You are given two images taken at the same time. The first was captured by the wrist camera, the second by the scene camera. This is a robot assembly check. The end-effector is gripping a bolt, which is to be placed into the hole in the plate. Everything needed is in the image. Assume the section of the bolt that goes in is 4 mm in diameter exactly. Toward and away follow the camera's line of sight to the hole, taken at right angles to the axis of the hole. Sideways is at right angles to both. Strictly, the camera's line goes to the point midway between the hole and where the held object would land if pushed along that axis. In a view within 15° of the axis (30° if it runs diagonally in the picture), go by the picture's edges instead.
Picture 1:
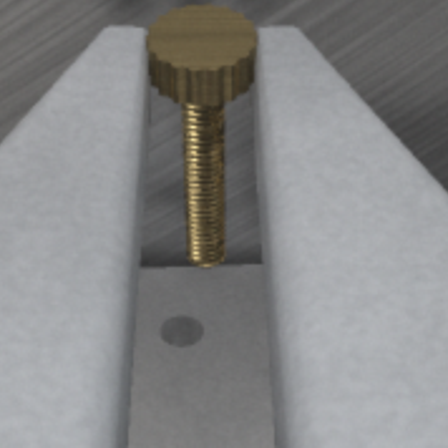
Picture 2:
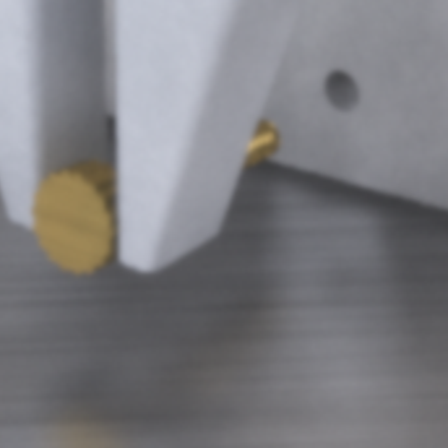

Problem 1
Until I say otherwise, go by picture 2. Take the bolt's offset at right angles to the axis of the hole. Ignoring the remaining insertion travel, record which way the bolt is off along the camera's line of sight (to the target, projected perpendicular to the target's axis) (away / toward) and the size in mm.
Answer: Away, 3.4 mm

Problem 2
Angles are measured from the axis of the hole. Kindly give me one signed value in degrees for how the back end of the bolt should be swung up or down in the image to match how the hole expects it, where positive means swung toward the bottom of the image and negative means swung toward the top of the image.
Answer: +3.9°

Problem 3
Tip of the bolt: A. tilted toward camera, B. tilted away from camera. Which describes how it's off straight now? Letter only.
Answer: B

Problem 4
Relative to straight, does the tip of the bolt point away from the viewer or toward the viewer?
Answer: away

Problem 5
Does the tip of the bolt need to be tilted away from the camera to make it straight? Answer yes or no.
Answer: no
